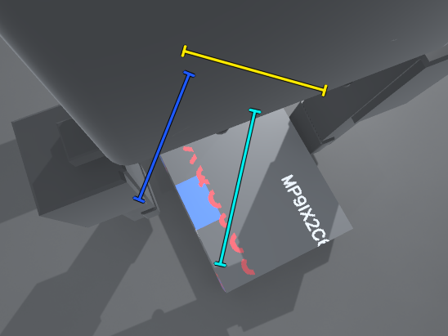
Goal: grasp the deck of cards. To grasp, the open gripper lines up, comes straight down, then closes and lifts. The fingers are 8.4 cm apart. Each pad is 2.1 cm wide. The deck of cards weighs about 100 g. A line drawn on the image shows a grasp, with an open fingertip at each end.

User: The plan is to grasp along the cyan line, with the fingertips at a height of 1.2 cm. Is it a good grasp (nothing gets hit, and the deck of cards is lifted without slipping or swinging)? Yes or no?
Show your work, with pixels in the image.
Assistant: Open fingertips: (220, 264) and (254, 110)
Way in: a finger hits the deck of cards at (220, 281).
Answer: No
